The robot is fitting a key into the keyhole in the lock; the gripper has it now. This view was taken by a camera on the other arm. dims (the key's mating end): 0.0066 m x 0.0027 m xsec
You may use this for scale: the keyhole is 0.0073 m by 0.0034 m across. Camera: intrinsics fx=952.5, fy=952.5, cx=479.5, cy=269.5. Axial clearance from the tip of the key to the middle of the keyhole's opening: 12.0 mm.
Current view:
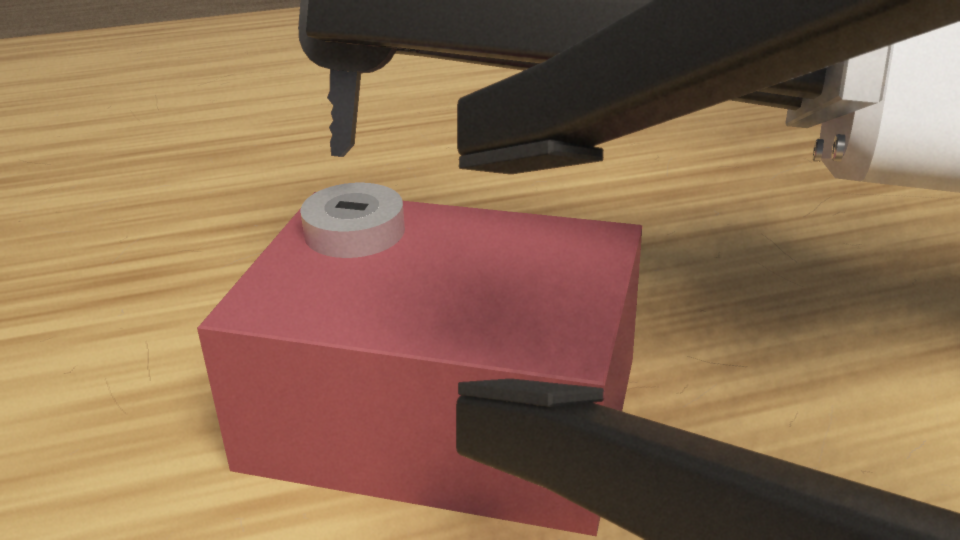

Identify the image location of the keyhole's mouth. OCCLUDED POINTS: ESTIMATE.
[351, 205]
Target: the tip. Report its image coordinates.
[337, 156]
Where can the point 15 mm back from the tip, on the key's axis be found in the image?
[343, 89]
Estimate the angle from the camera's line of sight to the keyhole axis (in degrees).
62
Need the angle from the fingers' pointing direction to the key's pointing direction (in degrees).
90
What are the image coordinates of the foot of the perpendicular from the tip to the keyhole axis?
[346, 158]
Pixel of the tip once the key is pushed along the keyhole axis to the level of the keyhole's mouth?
[343, 203]
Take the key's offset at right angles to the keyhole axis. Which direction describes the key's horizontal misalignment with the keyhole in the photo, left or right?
Left
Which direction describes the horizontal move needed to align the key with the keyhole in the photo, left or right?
Right
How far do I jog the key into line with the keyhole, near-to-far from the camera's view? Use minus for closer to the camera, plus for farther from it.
-2 mm
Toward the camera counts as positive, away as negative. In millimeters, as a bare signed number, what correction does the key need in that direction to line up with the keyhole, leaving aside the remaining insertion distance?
2
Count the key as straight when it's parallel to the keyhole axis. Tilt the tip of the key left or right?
Right
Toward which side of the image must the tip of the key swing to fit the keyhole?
Right
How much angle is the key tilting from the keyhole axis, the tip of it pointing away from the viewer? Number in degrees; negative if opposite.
-23
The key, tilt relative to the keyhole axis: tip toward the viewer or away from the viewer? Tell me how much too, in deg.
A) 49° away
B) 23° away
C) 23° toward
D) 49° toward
C
